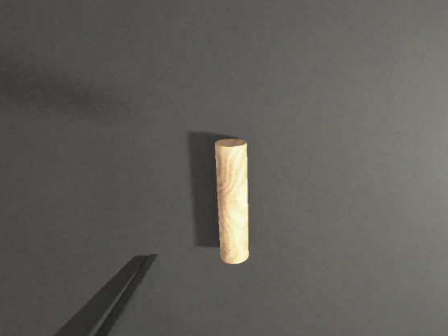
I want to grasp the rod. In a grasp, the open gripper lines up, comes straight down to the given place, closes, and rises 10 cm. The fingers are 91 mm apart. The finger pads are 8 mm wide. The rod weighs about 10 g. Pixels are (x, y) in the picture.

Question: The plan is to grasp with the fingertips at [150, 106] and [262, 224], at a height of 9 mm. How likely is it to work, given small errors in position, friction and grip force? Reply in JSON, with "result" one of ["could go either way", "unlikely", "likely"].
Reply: {"result": "could go either way"}
